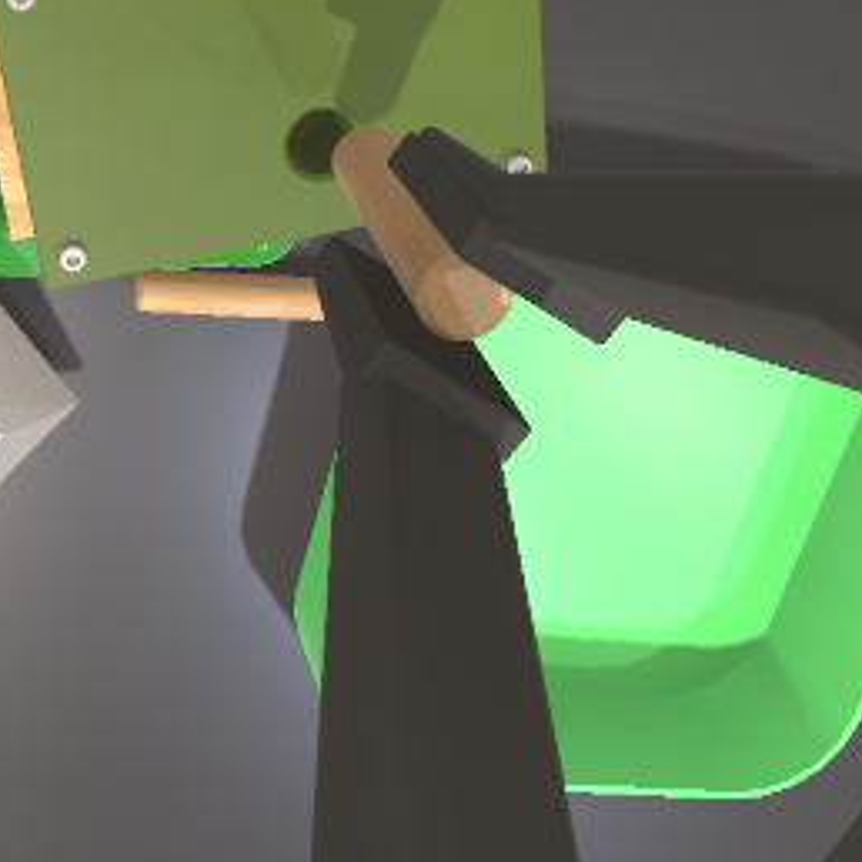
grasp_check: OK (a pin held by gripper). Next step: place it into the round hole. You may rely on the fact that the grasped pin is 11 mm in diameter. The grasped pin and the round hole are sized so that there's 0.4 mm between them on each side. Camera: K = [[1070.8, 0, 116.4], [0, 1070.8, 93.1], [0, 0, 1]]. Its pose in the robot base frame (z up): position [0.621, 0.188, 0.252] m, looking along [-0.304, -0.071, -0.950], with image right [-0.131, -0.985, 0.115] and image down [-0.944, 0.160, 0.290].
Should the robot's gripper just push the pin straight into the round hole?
Not yet. Swing the pin's tail end 7° to the right and 2° toward the bottom of the picture, pivoting on its leading end. Move the pin 3.6 mm to the left and 1.3 mm toward the bottom of the picture. Then push it straight in.
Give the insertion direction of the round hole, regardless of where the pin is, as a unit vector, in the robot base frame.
[0.00, 0.00, -1.00]
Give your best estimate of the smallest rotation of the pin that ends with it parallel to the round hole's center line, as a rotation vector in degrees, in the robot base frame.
[6, -3, 0]
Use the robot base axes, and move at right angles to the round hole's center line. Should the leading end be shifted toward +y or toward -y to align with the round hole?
+y
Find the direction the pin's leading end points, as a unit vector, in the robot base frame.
[-0.05, -0.11, -0.99]
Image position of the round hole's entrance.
[323, 143]
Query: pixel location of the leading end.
[365, 157]
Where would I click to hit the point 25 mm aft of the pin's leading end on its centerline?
[406, 215]
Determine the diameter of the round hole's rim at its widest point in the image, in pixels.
71
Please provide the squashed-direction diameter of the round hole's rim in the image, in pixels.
64
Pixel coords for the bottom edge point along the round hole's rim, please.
[321, 176]
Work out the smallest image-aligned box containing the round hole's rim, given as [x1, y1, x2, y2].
[288, 110, 357, 176]
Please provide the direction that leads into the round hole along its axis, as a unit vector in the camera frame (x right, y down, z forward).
[-0.12, -0.29, 0.95]
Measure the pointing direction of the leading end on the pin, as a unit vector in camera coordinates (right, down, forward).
[0.00, -0.26, 0.97]
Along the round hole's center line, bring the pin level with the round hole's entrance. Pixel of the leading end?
[344, 135]
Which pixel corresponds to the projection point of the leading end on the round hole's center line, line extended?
[342, 165]
